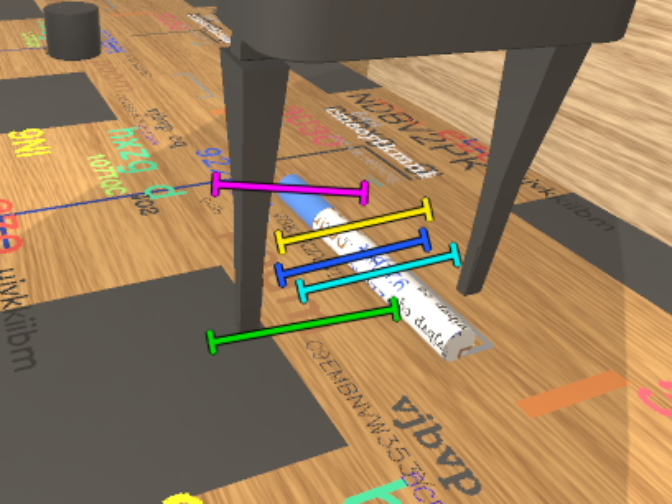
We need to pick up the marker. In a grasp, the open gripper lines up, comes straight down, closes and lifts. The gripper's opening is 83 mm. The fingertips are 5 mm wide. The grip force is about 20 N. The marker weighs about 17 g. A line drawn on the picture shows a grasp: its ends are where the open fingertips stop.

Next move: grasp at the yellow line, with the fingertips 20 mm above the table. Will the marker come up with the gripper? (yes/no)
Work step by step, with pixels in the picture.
Open fingertips: [280, 242] and [427, 209]
Way in: clear.
Between the pads: nothing. They close 4 mm short of it.
Answer: no
